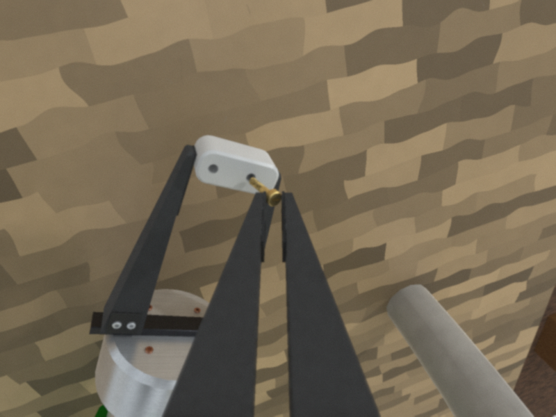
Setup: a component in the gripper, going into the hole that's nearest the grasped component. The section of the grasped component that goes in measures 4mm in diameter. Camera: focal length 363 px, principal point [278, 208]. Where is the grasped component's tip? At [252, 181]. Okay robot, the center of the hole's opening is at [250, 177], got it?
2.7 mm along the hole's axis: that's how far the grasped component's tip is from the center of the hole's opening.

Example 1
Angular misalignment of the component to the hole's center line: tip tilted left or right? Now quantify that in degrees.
Left, 17°

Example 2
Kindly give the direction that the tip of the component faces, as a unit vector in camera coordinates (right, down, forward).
[-0.57, -0.46, 0.68]

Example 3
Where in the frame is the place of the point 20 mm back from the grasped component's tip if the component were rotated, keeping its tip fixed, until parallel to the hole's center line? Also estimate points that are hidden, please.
[261, 201]

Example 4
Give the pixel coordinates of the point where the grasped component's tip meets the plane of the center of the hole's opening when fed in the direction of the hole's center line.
[251, 178]
